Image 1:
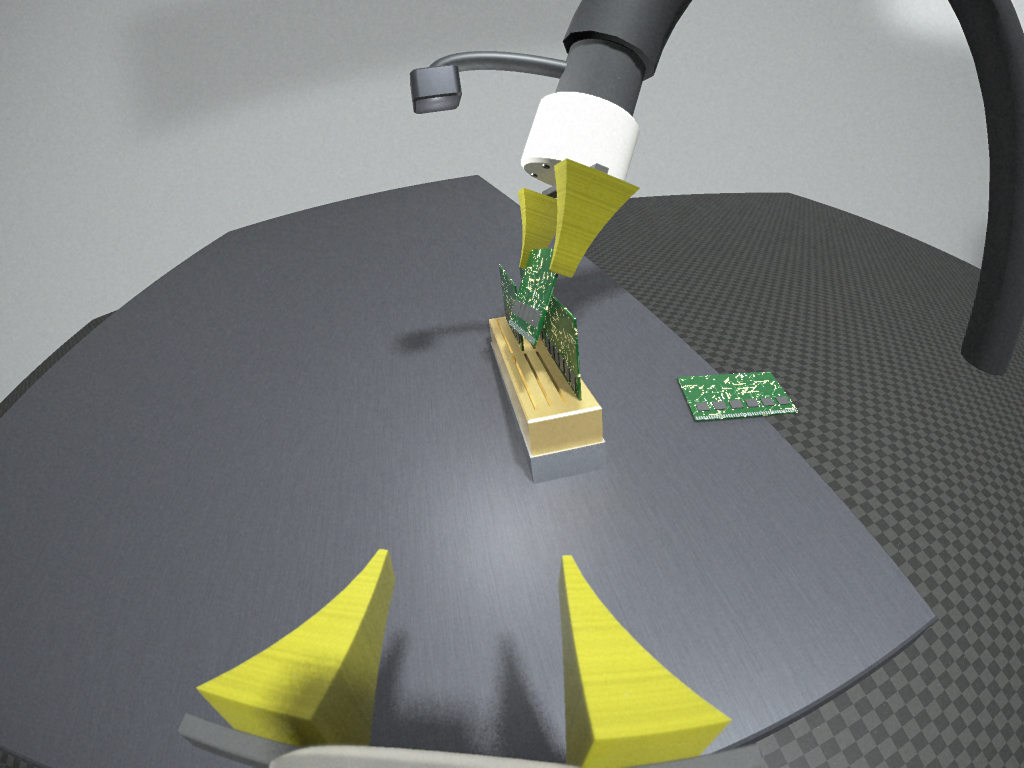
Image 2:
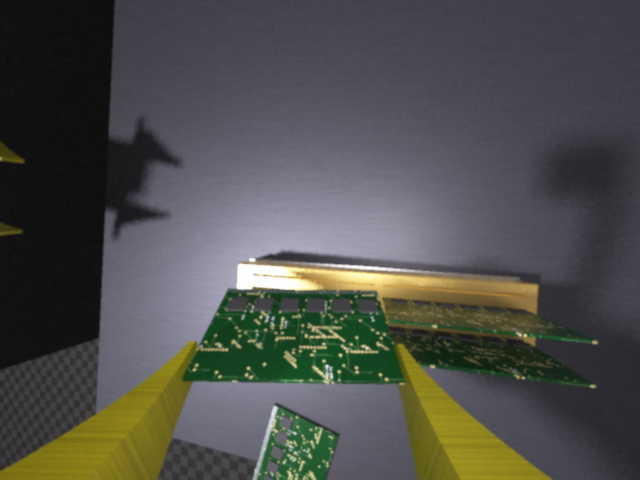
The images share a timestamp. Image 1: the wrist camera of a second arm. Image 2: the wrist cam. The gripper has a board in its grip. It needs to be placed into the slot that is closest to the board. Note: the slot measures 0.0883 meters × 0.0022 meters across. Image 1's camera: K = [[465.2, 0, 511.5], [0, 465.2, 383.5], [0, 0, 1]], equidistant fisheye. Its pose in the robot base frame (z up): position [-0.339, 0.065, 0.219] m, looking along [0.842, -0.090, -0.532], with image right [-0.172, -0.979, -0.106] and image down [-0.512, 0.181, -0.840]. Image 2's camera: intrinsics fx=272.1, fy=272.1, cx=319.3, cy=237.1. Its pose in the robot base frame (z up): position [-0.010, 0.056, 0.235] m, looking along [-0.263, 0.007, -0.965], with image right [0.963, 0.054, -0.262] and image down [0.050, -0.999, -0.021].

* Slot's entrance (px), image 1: (523, 379)
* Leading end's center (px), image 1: (520, 333)
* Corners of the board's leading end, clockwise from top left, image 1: (508, 324), (510, 325), (535, 345), (532, 344)
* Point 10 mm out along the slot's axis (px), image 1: (521, 366)
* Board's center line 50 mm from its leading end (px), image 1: (542, 262)
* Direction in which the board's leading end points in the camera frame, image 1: [-0.29, 0.93, 0.21]
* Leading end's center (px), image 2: (302, 290)
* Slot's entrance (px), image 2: (311, 279)
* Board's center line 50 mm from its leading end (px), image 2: (295, 361)
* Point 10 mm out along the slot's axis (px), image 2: (308, 281)
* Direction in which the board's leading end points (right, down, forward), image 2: [0.01, -0.43, 0.90]
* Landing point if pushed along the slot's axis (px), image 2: (313, 282)
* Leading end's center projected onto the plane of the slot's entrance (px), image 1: (525, 377)
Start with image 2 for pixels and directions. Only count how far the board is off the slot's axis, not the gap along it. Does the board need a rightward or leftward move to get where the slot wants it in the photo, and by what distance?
Leftward, 1.6 mm
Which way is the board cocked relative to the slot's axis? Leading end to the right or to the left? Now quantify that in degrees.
Left, 8 degrees
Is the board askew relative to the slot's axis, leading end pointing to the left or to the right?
Left
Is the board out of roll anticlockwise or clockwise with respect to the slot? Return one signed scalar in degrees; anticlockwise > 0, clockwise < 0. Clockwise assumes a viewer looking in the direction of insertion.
0
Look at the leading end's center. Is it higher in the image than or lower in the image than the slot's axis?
Lower
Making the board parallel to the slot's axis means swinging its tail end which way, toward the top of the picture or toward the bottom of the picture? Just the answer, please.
Up
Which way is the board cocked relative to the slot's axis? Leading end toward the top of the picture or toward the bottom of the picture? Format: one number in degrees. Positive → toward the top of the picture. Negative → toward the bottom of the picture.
26
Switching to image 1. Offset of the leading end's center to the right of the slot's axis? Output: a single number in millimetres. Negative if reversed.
1.8
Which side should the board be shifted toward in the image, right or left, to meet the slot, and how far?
Left, 1.8 mm
